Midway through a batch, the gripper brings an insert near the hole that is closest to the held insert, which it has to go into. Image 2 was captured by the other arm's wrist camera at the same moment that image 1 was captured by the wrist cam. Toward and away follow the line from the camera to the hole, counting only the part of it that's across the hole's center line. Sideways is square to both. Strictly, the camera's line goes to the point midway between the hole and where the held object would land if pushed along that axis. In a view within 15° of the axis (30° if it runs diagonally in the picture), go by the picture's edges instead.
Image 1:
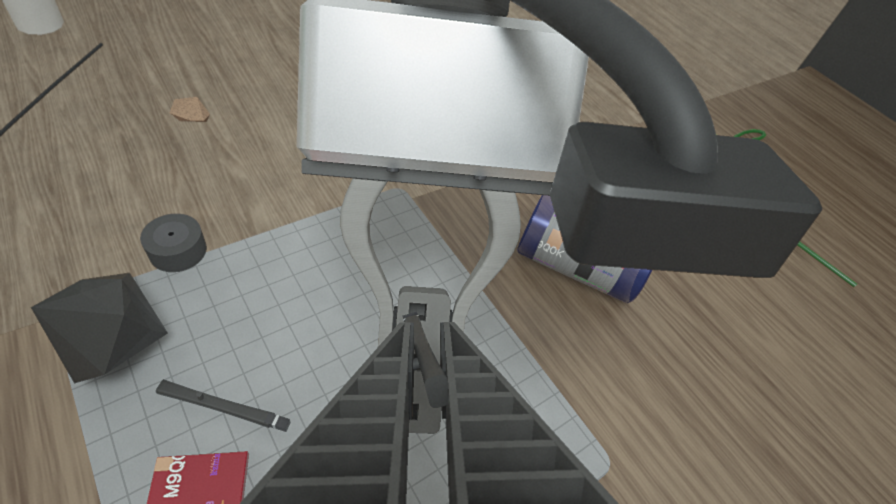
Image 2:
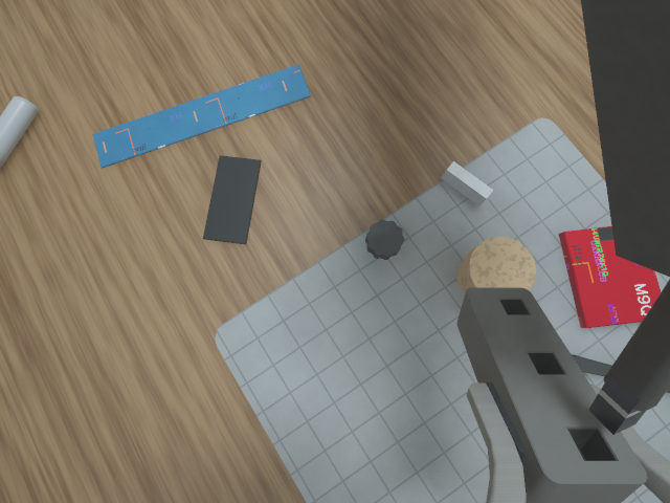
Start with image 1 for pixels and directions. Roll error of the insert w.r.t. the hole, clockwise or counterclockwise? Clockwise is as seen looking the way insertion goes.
counterclockwise

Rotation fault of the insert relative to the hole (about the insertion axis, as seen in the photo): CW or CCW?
CCW

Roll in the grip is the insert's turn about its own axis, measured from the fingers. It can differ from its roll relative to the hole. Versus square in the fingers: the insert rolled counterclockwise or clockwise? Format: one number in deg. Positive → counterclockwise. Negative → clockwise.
14

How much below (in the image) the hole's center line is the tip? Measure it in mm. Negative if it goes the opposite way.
2

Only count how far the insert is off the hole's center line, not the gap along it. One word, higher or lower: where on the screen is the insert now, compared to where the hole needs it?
lower

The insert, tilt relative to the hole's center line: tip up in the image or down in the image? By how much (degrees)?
0°

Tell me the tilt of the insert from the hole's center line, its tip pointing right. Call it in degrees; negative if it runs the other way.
-5

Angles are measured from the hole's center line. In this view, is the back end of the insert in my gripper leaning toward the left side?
No

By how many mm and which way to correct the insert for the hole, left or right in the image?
3 mm right

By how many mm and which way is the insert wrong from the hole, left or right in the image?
3 mm left
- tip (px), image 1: (411, 320)
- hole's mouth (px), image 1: (417, 311)
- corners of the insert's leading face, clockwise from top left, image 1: (402, 315), (416, 311), (420, 325), (405, 329)
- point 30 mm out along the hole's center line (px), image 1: (419, 328)
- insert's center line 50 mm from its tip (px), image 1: (424, 356)
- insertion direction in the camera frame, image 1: [-0.09, -0.09, 0.99]
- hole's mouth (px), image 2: (591, 443)
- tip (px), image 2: (611, 417)
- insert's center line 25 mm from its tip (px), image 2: (661, 343)
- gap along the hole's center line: 7 mm
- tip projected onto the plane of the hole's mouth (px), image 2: (597, 433)
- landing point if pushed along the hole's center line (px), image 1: (411, 316)
